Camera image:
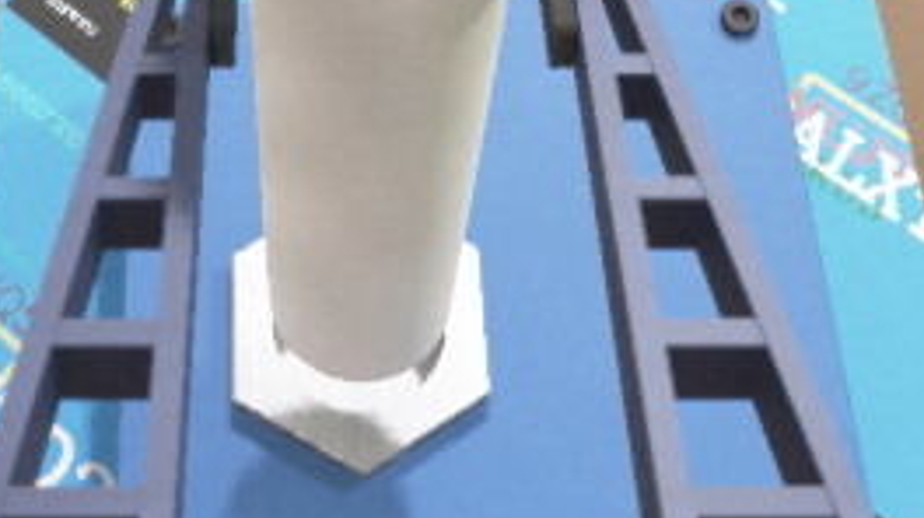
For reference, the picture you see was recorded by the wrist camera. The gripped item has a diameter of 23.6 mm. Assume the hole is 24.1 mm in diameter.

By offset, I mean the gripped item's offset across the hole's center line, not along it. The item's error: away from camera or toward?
Toward the camera.
